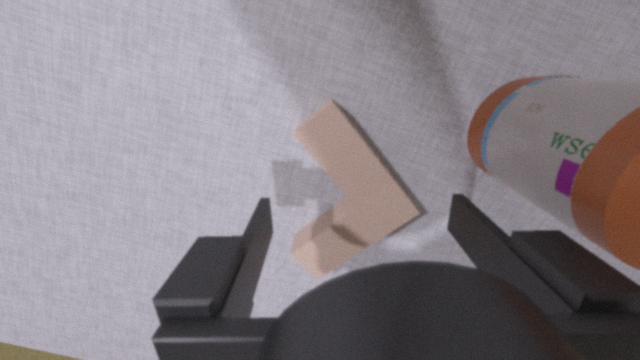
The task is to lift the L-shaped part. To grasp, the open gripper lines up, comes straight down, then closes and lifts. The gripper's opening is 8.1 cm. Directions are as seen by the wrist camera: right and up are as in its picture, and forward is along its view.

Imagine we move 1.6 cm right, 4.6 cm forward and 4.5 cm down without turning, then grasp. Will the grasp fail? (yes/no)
yes
